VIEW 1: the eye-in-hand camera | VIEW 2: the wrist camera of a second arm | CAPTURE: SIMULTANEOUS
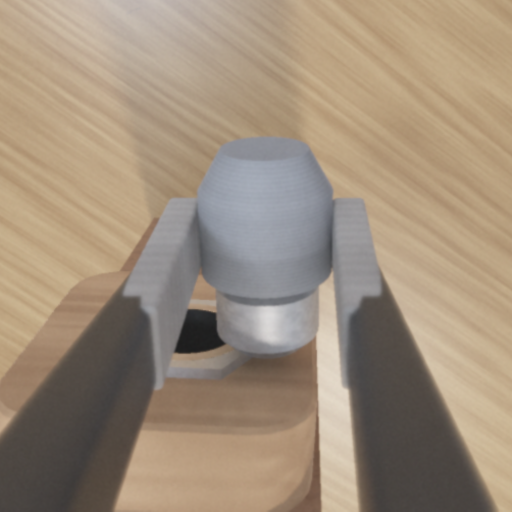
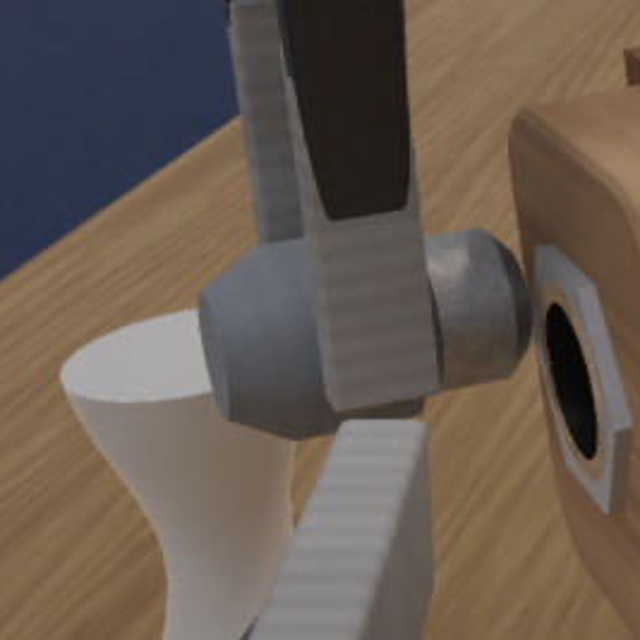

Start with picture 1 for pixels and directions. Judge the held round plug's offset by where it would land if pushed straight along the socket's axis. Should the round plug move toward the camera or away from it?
away
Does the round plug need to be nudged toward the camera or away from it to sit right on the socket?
Away from it
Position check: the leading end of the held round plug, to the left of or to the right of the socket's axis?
Right
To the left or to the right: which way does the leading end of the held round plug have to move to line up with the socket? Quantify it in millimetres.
14.7 mm left
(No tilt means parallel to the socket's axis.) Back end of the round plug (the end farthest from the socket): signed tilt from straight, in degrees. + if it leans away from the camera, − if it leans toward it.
-3°
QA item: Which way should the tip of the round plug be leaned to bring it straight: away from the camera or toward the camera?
The tip should be leaned 3° toward the camera.
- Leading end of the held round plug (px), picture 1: (268, 339)
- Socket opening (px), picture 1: (187, 330)
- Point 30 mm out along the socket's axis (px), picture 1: (188, 172)
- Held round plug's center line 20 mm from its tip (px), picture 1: (266, 235)
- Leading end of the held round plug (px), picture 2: (513, 299)
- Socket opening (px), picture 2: (571, 381)
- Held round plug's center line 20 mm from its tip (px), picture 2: (346, 330)
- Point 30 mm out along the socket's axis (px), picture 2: (305, 444)
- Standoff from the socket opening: 1.7 mm
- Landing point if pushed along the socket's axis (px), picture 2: (527, 296)
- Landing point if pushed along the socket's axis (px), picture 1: (268, 347)
